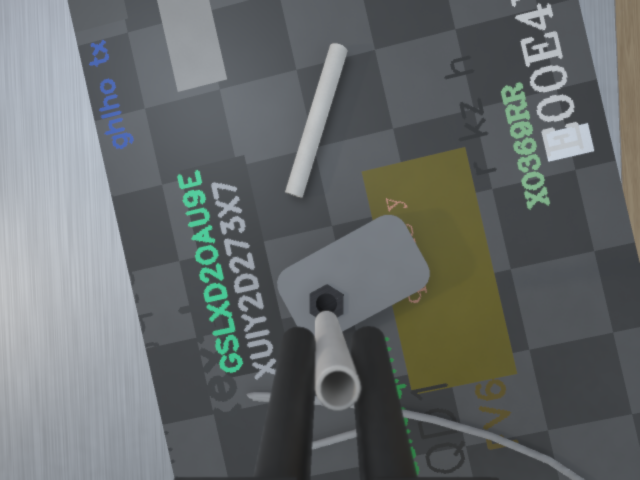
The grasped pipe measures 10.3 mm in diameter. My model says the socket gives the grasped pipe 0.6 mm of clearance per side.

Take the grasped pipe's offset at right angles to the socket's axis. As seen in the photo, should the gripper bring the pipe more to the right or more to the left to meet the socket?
It should bring it more to the left.
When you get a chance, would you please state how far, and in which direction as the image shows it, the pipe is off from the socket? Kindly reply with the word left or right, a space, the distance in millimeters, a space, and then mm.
right 2.0 mm
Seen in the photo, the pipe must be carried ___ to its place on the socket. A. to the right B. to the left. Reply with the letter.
B
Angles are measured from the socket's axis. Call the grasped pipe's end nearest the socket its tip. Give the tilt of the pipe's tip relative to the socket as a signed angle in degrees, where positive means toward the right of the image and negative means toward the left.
-5°
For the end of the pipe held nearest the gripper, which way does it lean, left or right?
right
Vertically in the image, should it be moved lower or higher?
Higher
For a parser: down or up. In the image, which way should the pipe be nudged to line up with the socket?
up
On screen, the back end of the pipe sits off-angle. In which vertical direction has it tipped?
Up
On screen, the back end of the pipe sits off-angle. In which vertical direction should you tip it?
Down
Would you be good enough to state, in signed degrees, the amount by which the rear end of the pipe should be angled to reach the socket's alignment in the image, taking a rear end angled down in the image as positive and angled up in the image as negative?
+2°
